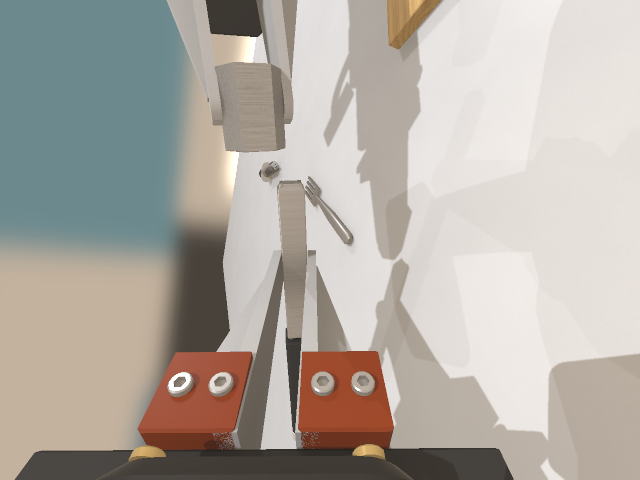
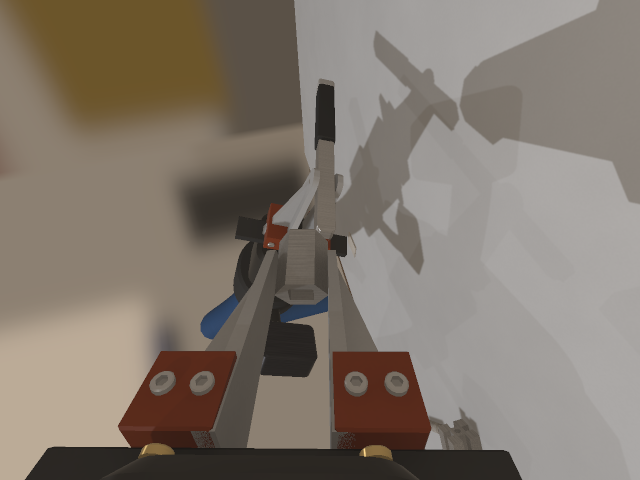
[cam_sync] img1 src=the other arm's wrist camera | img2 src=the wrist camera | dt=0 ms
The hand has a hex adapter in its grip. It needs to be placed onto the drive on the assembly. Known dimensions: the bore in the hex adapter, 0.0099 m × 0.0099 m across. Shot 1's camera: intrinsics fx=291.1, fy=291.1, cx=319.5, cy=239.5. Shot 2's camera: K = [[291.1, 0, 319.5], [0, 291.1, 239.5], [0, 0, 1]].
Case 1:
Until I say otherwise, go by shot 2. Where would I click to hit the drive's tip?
(324, 235)
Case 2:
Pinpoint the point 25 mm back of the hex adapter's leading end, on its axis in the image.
(301, 293)
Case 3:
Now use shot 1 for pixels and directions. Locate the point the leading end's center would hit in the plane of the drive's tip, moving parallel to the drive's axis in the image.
(259, 178)
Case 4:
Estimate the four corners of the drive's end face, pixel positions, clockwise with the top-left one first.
(279, 180), (300, 179), (302, 184), (279, 185)
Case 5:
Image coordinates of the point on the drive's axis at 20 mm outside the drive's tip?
(287, 120)
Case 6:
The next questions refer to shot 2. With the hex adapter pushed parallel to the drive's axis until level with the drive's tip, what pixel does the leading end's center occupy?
(304, 222)
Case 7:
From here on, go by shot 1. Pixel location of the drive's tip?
(290, 182)
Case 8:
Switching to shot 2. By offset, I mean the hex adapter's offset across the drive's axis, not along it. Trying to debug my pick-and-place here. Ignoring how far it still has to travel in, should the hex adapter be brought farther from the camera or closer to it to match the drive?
Farther
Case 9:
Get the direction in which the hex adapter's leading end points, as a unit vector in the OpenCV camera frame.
[0.01, -0.82, 0.57]
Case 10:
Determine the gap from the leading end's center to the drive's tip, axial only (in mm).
10 mm
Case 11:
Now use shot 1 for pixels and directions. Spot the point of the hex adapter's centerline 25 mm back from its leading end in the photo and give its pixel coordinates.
(249, 69)
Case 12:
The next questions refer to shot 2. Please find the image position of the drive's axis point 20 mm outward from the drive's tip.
(324, 271)
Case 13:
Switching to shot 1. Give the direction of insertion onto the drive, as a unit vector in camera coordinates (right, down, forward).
[0.01, 0.92, 0.40]
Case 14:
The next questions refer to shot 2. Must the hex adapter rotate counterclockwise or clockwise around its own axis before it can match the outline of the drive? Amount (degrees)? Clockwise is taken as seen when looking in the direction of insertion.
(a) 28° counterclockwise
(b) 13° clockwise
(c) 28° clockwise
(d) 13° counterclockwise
b
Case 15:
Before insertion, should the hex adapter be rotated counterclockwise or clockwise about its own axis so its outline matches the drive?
clockwise
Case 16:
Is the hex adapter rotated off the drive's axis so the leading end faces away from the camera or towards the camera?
away
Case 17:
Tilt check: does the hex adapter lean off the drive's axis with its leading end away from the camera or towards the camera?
away
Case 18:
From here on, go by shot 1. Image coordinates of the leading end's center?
(256, 149)
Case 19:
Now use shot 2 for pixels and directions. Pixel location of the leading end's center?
(303, 241)
